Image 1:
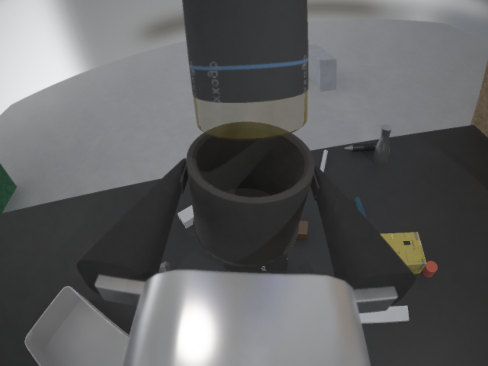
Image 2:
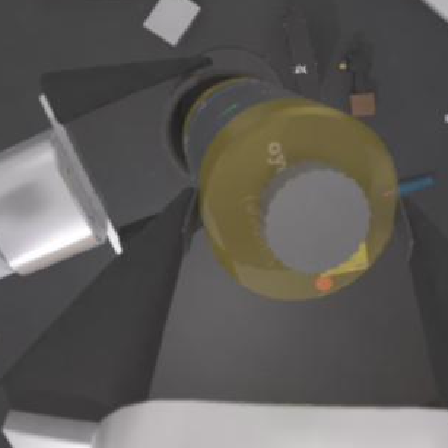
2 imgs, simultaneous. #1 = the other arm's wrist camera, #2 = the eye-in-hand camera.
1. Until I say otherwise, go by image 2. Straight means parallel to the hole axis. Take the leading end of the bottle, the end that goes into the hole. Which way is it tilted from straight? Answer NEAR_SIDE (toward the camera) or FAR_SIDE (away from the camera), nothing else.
FAR_SIDE

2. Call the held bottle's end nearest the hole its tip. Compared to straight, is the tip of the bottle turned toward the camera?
No

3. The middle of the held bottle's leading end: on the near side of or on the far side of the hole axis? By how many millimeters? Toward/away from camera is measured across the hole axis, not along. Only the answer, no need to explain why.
4 mm to the near side

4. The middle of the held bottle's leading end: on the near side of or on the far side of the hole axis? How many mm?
4 mm to the near side

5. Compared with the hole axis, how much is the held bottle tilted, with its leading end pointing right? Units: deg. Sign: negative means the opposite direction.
-9

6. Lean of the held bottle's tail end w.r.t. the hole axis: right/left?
right
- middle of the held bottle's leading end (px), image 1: (252, 120)
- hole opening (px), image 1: (251, 154)
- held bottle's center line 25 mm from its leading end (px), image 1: (249, 78)
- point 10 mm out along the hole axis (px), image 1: (252, 140)
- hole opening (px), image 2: (225, 132)
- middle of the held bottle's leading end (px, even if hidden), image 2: (242, 136)
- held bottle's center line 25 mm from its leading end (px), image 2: (249, 145)
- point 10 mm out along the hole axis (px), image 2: (225, 138)
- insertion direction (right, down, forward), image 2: [-0.07, -0.51, 0.86]
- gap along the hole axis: 17 mm
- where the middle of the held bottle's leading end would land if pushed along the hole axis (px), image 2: (242, 126)
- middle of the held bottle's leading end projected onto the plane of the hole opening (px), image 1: (250, 144)

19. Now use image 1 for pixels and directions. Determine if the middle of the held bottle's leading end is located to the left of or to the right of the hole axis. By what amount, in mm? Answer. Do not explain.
1 mm left
